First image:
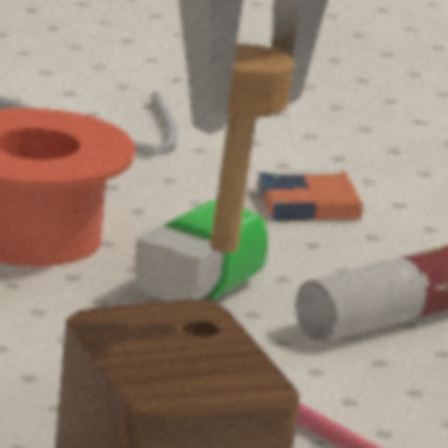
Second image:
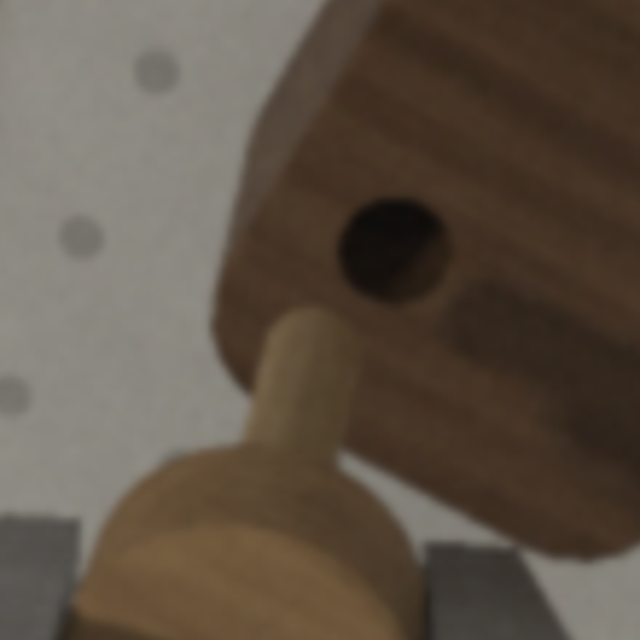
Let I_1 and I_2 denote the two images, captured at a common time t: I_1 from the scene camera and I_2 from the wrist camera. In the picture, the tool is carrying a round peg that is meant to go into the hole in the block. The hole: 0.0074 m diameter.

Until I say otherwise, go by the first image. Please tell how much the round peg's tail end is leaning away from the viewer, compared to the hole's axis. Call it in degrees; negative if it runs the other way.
2

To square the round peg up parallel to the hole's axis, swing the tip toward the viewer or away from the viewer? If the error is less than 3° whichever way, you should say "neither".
neither

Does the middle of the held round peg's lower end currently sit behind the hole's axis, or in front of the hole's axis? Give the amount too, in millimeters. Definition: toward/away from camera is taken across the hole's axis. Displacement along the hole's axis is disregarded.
3.7 mm behind

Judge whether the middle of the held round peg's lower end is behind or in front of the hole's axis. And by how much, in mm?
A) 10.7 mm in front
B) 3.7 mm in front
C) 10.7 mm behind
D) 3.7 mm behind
D

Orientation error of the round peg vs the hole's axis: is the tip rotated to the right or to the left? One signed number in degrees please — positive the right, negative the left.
-1

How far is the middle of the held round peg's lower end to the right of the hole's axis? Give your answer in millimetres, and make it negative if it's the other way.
2.6

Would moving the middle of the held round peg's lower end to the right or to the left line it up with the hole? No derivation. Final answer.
left
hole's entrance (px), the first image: (201, 328)
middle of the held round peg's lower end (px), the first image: (223, 247)
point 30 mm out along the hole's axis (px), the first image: (216, 191)
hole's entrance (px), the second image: (395, 252)
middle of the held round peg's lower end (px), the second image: (312, 351)
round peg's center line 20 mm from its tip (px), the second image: (278, 499)
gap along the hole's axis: 16.4 mm
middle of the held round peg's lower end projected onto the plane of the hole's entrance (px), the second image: (325, 253)
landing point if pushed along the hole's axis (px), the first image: (215, 321)

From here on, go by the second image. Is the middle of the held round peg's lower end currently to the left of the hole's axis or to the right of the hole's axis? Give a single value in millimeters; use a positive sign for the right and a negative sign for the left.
-4.5

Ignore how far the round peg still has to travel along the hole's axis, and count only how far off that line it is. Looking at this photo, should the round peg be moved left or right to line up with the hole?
It should be moved right.
